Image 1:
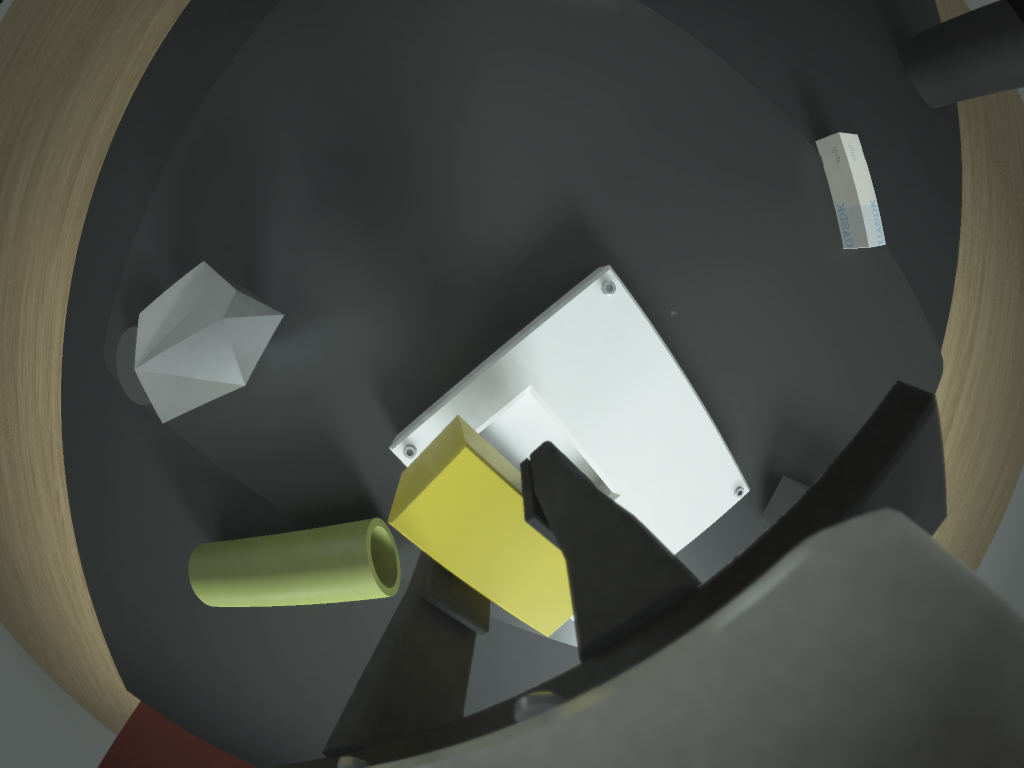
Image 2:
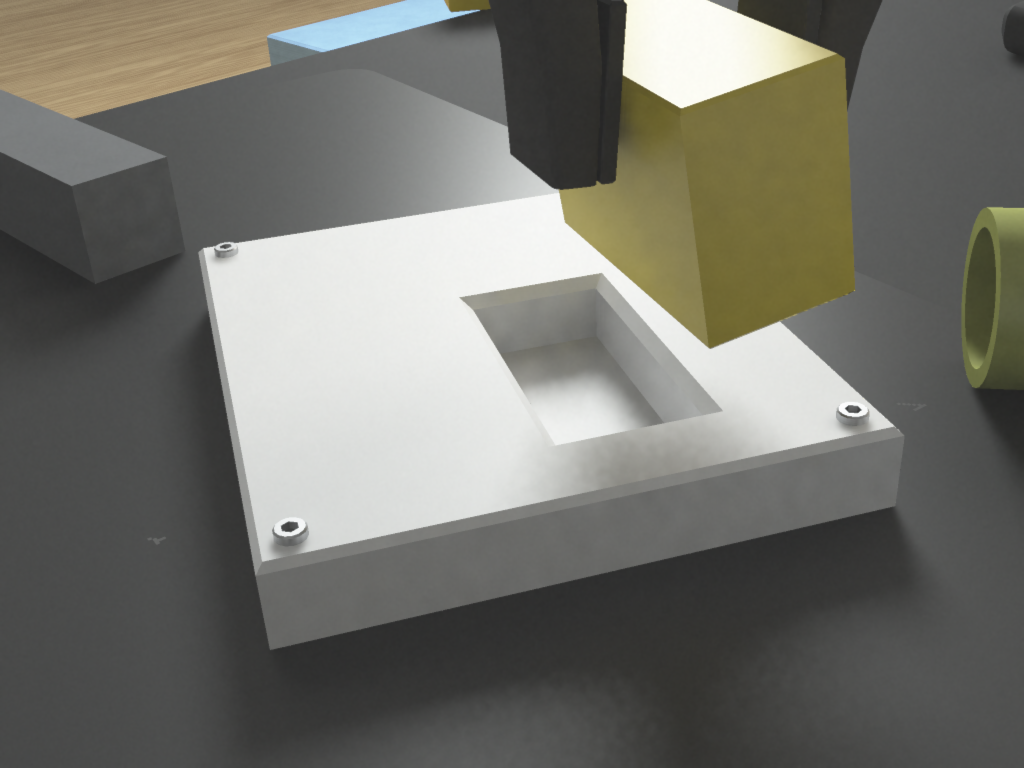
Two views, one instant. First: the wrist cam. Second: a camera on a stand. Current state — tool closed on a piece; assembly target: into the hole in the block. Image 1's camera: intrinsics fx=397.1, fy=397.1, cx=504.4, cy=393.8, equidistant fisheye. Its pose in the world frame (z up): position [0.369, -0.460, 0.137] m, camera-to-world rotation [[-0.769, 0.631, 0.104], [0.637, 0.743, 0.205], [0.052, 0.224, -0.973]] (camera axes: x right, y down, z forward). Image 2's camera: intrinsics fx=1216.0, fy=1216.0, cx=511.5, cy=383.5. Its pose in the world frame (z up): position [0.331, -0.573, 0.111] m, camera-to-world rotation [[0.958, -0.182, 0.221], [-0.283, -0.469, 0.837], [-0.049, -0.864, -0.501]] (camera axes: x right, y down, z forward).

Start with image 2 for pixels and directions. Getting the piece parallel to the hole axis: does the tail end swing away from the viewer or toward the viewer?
away

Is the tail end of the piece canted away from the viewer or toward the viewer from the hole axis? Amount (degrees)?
toward, 4°

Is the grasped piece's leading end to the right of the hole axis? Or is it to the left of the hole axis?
right

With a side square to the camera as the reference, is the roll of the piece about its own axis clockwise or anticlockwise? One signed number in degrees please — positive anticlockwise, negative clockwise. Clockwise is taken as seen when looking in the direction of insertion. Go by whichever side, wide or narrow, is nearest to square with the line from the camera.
26

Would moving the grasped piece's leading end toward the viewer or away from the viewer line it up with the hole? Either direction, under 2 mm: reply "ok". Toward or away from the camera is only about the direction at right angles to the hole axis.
away

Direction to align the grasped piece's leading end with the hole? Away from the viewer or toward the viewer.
away

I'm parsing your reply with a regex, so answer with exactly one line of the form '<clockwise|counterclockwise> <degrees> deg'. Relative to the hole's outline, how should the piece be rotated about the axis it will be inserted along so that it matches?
clockwise 5 deg

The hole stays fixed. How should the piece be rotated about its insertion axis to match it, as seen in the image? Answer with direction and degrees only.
clockwise 5 degrees
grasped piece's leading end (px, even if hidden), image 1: (491, 498)
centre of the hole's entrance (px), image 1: (547, 469)
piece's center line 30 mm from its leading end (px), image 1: (508, 545)
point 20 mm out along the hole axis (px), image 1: (558, 496)
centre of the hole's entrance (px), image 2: (578, 348)
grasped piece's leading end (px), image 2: (696, 256)
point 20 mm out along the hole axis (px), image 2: (575, 238)
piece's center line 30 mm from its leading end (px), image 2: (673, 70)
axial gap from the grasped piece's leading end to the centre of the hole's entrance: 19 mm
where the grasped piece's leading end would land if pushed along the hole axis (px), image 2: (693, 365)
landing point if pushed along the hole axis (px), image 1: (490, 472)
